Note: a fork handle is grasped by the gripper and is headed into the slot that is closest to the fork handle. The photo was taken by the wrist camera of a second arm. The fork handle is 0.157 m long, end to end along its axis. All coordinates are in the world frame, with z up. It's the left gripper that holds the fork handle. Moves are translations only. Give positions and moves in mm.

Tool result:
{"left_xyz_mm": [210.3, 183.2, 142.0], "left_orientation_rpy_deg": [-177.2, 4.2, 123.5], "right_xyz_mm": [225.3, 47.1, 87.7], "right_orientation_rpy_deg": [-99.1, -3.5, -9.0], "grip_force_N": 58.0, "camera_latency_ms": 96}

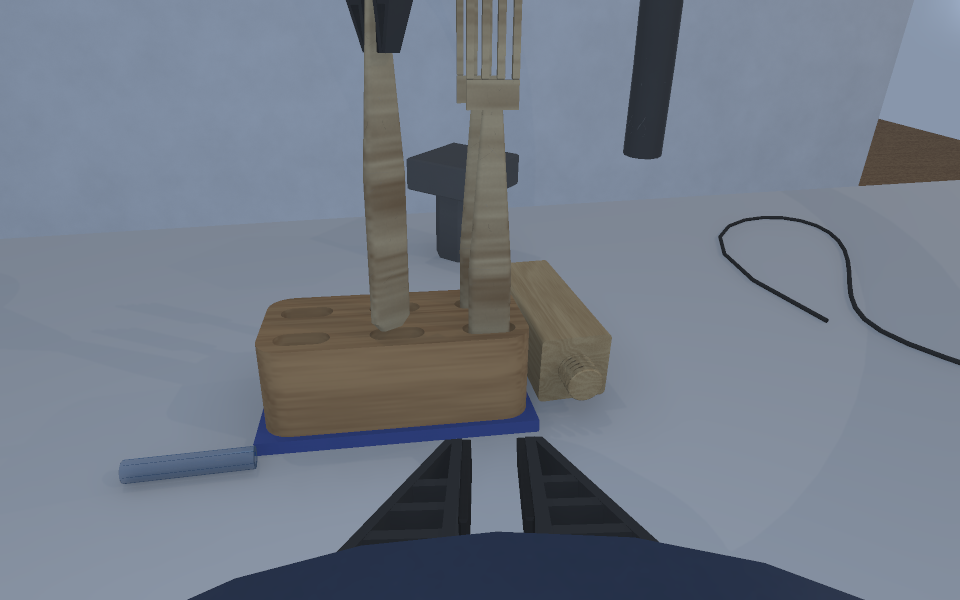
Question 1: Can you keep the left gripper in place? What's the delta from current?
[0.0, 0.0, 0.0]
